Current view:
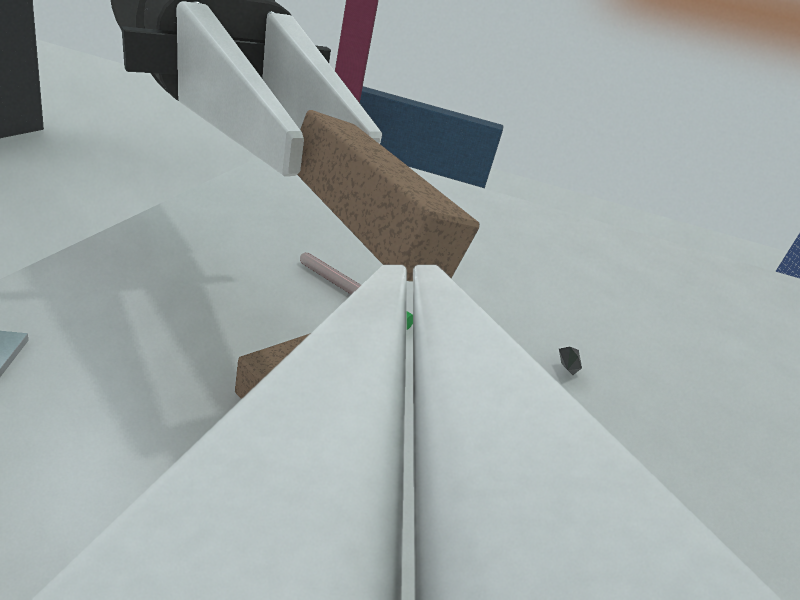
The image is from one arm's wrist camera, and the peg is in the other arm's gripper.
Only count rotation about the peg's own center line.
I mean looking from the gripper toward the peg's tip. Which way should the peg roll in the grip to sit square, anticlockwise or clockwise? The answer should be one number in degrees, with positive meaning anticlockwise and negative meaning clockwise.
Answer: -15

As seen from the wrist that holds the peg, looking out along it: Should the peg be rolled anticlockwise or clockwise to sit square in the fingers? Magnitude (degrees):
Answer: 15° clockwise

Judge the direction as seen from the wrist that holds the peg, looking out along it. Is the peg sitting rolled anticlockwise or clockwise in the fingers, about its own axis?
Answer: Anticlockwise

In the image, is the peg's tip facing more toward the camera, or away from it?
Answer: Toward
